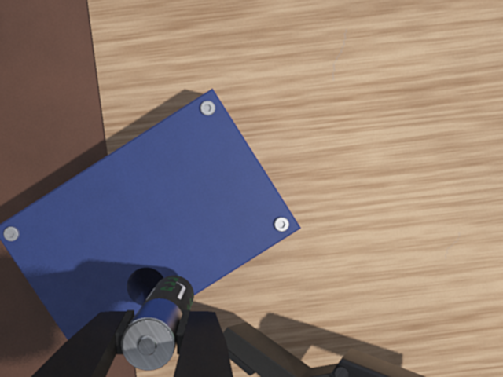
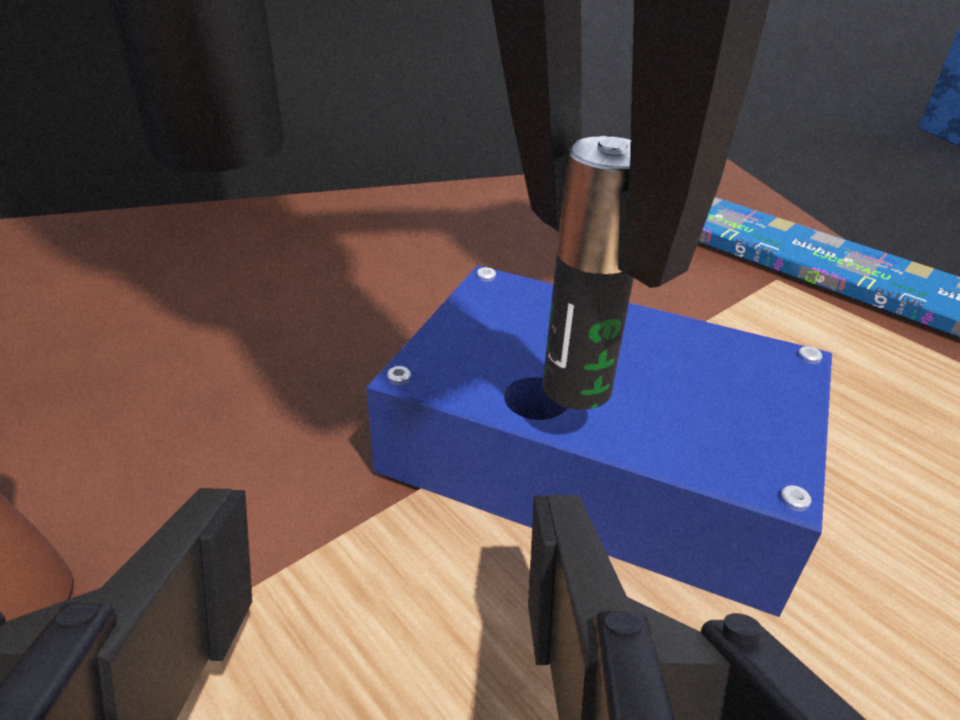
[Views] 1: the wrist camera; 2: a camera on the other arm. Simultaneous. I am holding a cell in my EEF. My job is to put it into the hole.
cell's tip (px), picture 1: (174, 294)
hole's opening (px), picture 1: (146, 286)
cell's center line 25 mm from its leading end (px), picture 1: (163, 315)
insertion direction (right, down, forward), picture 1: [-0.01, -0.06, 1.00]
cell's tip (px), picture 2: (577, 388)
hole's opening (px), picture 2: (536, 397)
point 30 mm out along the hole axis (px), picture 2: (548, 283)
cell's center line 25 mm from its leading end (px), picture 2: (592, 283)
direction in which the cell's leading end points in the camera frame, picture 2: [-0.03, 0.79, 0.61]
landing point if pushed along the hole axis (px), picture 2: (570, 429)
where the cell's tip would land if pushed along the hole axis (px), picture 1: (178, 286)
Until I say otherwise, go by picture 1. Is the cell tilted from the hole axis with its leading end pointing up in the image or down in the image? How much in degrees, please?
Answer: 0 deg
